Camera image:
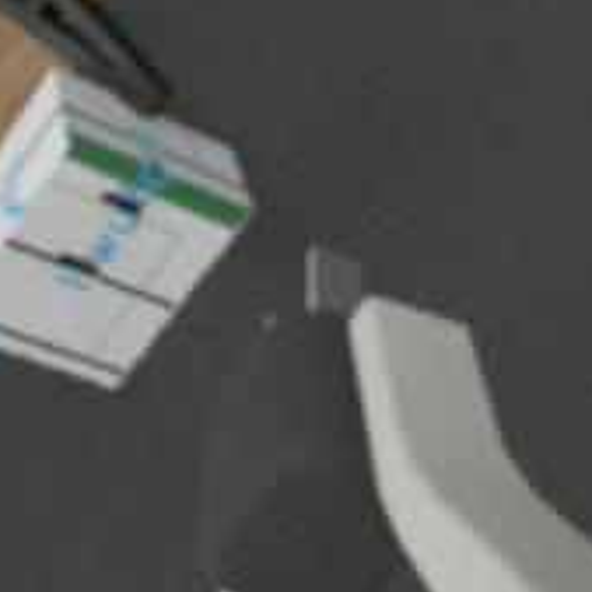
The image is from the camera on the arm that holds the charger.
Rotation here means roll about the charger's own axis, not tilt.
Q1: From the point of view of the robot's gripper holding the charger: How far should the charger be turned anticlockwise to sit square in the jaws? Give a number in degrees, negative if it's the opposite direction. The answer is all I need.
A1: 0
